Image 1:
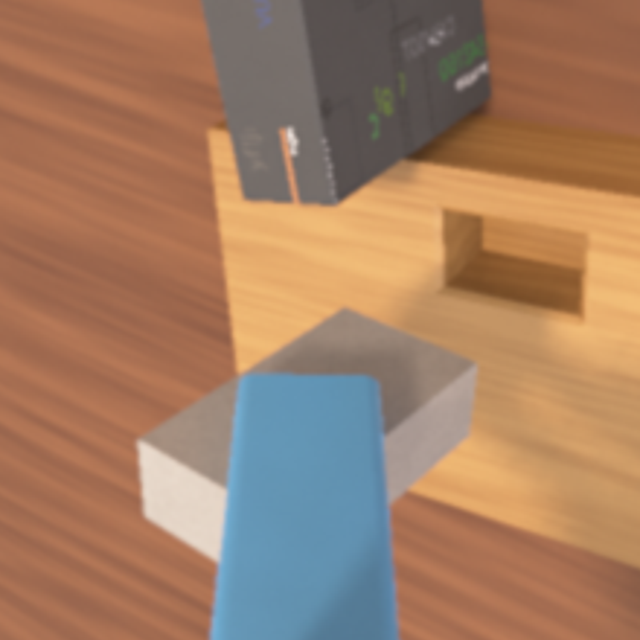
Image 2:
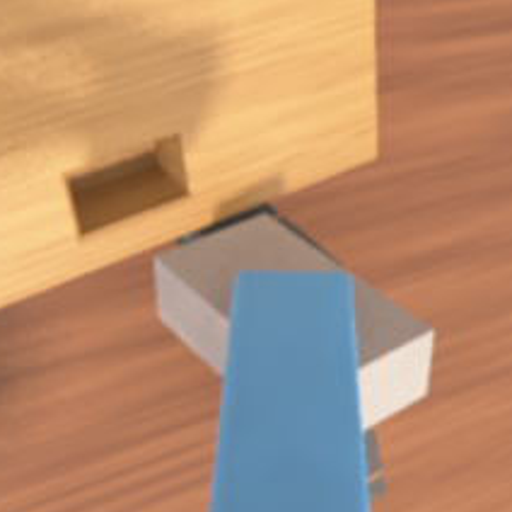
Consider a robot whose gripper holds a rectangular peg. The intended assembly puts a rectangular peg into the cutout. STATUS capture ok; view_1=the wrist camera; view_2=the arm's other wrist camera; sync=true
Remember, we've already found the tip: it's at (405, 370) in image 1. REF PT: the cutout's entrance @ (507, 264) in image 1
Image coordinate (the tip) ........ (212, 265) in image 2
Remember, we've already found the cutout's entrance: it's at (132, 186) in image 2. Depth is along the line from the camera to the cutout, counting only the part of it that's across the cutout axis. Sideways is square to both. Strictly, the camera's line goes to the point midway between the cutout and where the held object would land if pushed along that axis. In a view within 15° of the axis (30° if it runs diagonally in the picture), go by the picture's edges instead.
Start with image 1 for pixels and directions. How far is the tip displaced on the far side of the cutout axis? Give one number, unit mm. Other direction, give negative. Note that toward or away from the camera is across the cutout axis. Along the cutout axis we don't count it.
1
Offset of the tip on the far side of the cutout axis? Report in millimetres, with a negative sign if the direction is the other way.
1
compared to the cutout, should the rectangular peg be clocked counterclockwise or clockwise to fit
counterclockwise
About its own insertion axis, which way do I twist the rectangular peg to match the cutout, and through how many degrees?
Counterclockwise, through 5 degrees.
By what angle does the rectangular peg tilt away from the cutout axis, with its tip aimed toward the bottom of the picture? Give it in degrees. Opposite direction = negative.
6
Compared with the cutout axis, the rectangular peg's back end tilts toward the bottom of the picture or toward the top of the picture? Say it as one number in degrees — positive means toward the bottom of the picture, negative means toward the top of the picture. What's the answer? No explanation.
-6
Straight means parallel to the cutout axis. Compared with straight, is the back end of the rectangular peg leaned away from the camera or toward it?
Away from the camera
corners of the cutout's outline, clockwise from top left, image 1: (439, 211), (582, 237), (577, 319), (440, 288)
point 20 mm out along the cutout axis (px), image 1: (446, 323)
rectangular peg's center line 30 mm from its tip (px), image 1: (254, 483)
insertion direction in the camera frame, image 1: [0.56, -0.46, 0.69]
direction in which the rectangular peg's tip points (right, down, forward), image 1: [0.64, -0.42, 0.64]
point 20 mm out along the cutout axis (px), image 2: (180, 235)
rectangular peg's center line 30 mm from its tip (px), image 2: (335, 363)
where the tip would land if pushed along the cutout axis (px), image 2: (131, 183)
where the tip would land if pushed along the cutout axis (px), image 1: (508, 269)
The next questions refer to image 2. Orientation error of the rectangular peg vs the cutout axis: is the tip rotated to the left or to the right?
left
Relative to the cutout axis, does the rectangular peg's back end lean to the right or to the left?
right
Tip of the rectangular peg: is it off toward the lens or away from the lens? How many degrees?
Toward the lens, 4°
